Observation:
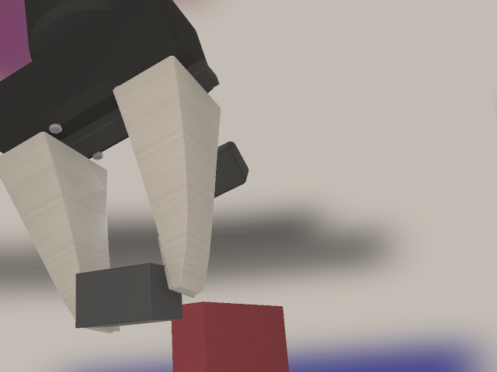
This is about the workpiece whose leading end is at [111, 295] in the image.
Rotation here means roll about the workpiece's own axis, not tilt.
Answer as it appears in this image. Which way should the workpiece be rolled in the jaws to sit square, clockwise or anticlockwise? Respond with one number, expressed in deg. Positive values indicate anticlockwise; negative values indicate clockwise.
16
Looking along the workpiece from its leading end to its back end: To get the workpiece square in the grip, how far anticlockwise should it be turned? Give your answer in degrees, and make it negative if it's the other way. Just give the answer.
16
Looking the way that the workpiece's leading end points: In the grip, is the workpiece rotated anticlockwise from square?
yes
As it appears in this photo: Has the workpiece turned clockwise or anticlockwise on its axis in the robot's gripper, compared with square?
clockwise
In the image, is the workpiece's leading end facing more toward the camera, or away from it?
toward
